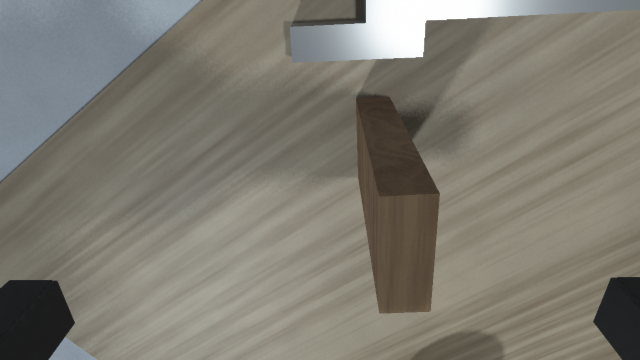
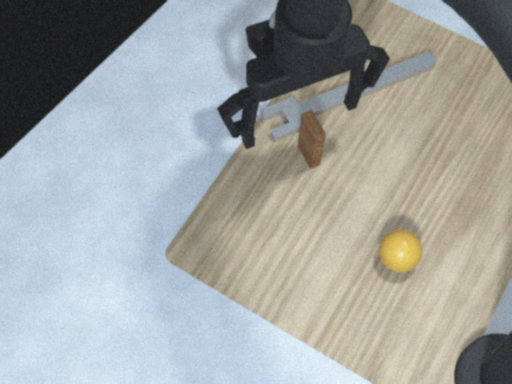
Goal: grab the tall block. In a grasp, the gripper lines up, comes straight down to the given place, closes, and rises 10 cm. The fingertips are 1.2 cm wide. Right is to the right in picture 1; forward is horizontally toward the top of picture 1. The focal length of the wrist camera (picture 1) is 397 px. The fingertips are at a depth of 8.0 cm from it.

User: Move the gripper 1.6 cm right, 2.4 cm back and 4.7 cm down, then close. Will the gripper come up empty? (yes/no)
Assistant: yes
